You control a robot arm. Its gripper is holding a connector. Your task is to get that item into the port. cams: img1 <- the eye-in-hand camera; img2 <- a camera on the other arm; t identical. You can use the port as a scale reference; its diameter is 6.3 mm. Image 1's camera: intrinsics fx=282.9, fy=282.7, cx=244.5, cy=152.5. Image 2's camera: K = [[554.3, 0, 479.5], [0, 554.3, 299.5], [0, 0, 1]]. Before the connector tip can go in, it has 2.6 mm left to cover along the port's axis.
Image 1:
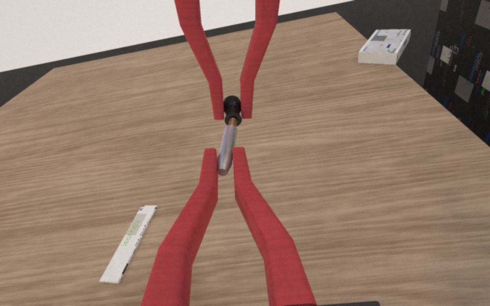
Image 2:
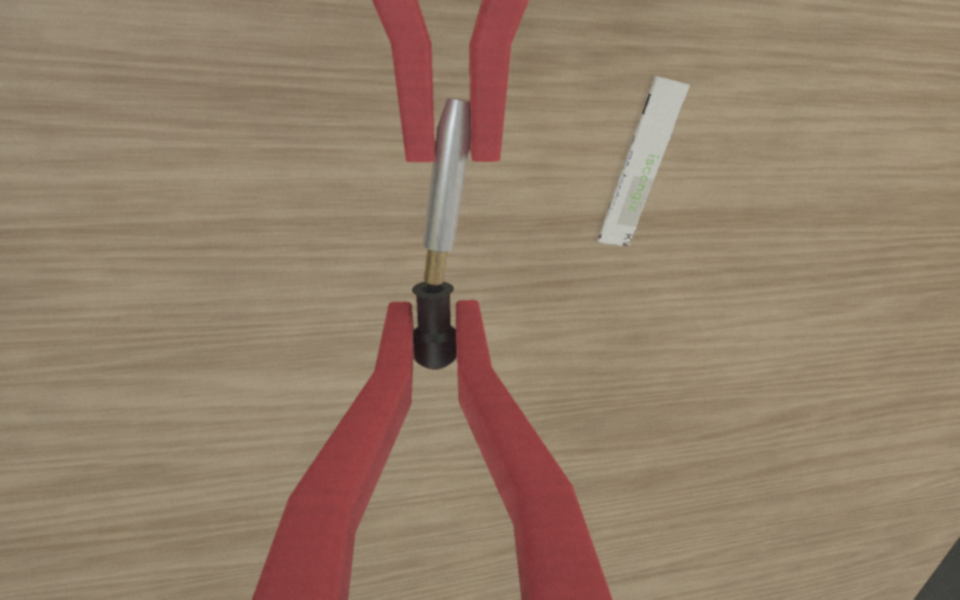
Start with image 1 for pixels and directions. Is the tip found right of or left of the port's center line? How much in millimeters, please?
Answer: 0.0 mm
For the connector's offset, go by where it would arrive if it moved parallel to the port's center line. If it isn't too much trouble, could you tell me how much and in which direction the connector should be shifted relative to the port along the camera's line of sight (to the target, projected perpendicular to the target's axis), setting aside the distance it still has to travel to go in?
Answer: 1.5 mm away from the camera
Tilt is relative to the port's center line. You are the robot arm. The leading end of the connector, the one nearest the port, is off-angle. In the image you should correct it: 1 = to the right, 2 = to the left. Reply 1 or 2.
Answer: 2
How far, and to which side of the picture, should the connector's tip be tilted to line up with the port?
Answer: 9° to the left
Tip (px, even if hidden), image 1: (233, 120)
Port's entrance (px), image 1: (233, 120)
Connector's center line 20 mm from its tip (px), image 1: (229, 139)
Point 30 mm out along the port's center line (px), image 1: (235, 148)
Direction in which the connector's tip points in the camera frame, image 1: [0.09, -0.67, 0.74]
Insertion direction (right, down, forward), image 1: [-0.07, -0.66, 0.75]
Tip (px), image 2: (432, 283)
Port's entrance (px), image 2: (432, 289)
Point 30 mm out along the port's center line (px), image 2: (429, 183)
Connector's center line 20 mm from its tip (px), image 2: (442, 213)
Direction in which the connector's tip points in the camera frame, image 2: [-0.16, 0.90, 0.41]
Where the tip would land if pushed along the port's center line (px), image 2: (433, 291)
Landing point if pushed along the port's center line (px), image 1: (233, 118)
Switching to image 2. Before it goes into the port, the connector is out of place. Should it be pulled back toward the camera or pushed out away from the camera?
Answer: Pushed out
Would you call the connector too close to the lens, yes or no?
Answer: Yes
